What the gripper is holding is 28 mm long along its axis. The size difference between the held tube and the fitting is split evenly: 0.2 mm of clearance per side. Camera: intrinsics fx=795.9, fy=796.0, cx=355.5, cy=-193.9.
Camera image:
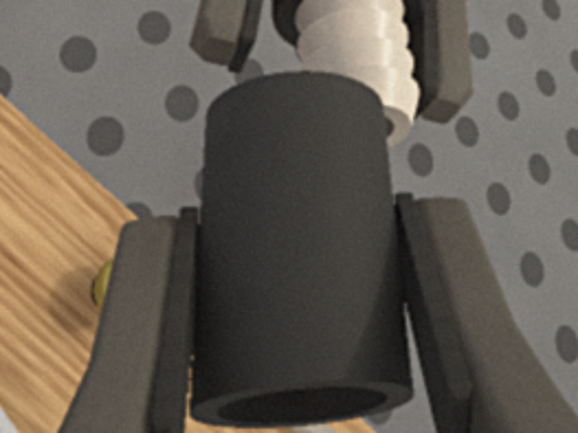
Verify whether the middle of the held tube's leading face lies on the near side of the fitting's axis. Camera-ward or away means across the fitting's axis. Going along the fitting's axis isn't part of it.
yes
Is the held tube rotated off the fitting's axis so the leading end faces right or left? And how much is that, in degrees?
right, 2.0 degrees
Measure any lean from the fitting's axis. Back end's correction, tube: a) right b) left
a
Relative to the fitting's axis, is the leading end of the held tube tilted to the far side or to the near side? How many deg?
near side, 5.2 degrees
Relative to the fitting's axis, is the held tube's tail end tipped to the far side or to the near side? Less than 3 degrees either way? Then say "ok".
far side
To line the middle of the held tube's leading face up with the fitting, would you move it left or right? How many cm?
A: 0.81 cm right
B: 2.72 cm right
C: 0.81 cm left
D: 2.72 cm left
A
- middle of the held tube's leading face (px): (295, 112)
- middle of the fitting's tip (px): (364, 130)
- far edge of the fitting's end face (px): (365, 154)
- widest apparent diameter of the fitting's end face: 95 px
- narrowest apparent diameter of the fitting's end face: 49 px
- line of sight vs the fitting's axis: 61.4 degrees
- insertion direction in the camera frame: [-0.11, -0.63, 0.77]
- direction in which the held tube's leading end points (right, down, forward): [-0.08, -0.70, 0.71]
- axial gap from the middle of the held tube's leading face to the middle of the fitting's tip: 0.14 cm
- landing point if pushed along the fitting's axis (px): (294, 101)
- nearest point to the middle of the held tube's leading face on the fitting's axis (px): (365, 141)
